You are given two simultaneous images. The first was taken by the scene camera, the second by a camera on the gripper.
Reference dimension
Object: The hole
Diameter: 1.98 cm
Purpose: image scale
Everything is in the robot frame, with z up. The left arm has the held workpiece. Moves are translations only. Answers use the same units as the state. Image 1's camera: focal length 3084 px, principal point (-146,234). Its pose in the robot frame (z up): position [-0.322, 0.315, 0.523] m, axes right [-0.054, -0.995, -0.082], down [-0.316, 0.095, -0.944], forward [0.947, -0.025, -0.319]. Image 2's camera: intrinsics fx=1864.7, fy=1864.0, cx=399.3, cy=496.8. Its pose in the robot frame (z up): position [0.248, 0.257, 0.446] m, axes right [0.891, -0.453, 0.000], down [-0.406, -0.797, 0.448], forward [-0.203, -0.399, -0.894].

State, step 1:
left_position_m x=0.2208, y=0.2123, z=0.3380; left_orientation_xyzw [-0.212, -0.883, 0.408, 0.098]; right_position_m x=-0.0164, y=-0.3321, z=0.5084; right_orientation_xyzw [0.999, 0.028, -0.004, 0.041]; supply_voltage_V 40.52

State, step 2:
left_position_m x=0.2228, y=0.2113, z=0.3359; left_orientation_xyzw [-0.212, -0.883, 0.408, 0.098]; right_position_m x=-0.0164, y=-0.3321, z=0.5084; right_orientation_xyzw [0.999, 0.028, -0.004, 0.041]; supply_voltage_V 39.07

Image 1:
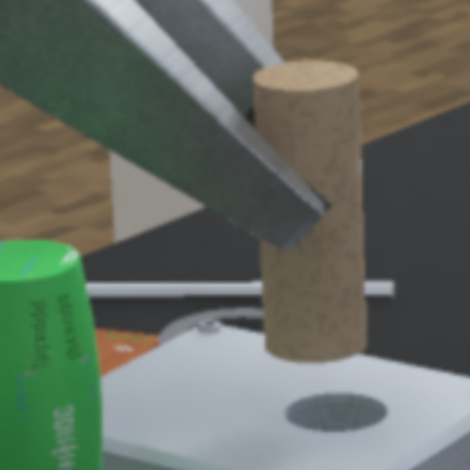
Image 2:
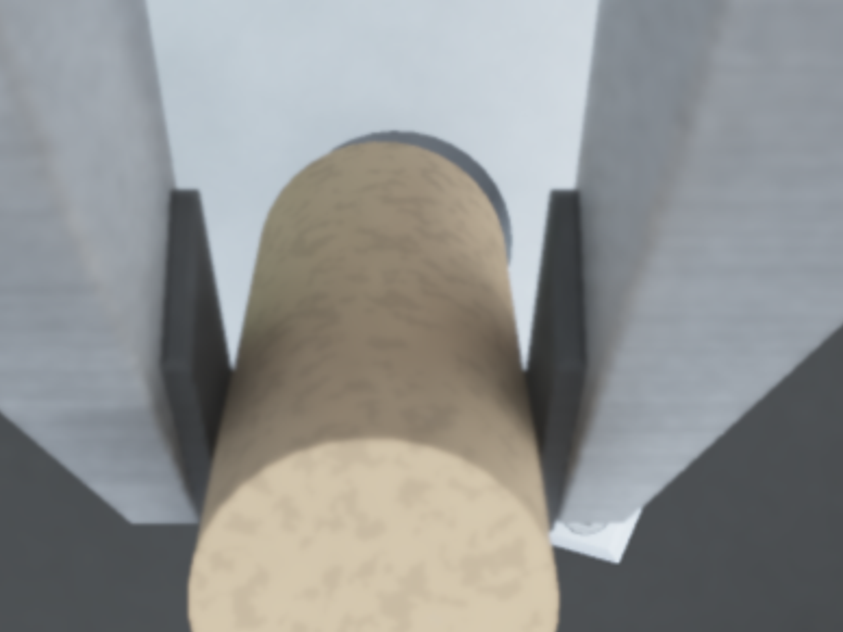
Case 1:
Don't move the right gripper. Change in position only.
x=0.0000, y=0.0000, z=0.0000
